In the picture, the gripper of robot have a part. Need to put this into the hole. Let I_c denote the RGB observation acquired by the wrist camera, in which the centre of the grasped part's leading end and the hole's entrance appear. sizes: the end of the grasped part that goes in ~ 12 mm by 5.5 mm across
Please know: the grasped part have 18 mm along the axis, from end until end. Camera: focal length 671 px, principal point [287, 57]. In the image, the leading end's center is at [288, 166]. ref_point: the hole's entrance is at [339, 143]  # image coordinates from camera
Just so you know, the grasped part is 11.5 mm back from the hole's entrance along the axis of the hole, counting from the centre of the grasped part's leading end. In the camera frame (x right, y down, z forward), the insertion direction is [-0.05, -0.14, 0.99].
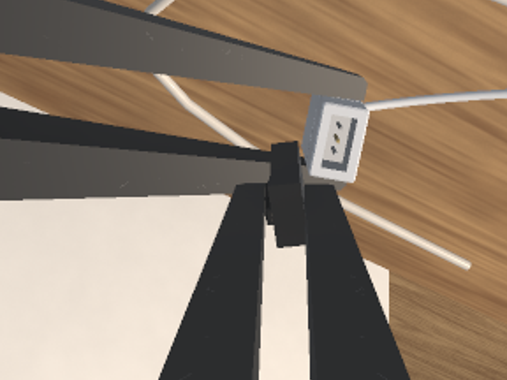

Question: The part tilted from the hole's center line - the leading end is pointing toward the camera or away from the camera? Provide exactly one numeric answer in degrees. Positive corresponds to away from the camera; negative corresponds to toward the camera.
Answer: -11.8

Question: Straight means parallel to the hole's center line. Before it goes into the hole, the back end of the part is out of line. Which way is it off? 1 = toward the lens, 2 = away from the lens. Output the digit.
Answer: 2

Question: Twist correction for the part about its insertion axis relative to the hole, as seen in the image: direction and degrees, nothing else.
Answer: clockwise 18.6°

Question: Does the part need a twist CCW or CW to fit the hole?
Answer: It needs an 18.6° twist CW.

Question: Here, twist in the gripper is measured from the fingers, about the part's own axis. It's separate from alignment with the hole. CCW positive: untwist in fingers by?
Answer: -7.3°

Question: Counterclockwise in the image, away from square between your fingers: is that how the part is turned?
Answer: Yes

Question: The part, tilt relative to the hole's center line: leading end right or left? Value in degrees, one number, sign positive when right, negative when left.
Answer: +6.7

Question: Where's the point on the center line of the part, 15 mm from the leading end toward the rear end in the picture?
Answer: [288, 208]

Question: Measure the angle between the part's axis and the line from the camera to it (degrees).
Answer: 30.5°

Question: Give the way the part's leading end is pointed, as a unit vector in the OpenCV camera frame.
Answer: [0.00, -0.36, 0.93]

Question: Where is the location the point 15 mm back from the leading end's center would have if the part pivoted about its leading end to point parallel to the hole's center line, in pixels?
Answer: [292, 191]

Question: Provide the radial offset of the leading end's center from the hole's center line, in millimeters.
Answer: 12.2 mm
